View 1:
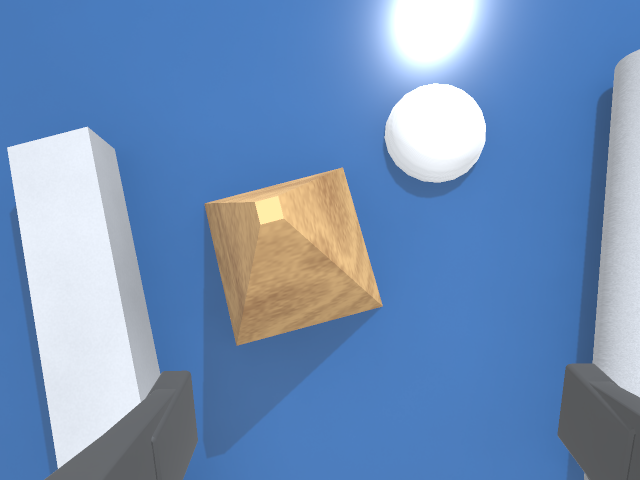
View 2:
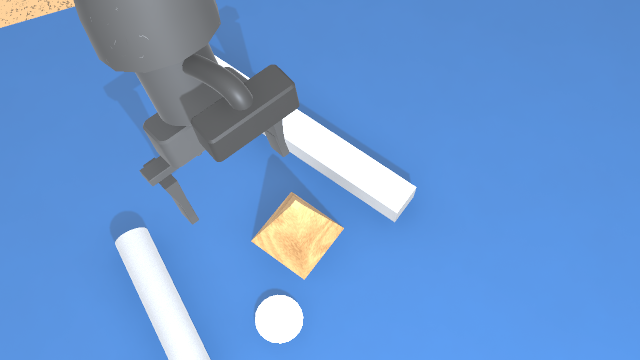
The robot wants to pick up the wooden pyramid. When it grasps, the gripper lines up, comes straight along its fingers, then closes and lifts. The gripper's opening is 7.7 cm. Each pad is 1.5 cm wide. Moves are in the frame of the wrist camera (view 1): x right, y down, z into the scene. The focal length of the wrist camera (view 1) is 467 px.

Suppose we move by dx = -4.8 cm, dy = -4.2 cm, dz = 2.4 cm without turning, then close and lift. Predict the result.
It's held firmly, and lifts cleanly.

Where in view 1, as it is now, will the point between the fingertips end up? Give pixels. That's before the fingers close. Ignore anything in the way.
[181, 212]

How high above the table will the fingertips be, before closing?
4.9 cm

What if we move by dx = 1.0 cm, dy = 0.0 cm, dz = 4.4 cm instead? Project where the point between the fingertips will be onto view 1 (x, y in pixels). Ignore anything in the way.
[392, 353]

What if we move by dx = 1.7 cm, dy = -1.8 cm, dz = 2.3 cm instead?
[431, 304]
